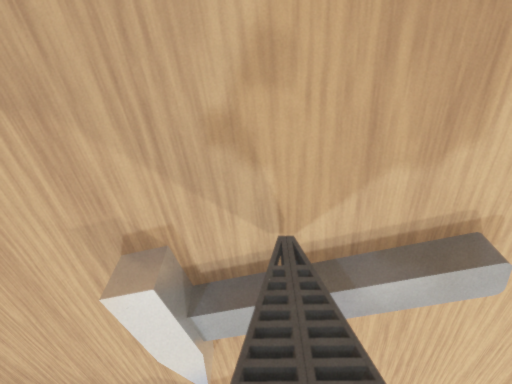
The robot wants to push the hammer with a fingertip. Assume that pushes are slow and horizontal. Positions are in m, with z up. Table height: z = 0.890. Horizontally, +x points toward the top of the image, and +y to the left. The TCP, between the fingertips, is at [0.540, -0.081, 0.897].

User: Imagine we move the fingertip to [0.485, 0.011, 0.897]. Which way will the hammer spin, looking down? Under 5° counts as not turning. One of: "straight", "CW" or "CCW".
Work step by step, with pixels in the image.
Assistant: The push goes from [285, 242] to [122, 311].
In the image, it goes mostly left.
The center of mass is at [186, 316]. Projected to the push's height, it's at [188, 306].
The push's line passes above the center of mass.
Pushing left, above the center of mass, turns it counterclockwise.
Answer: CCW

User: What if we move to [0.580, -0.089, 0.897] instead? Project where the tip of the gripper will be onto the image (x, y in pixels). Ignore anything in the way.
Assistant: [311, 170]

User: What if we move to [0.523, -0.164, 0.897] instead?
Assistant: [444, 265]
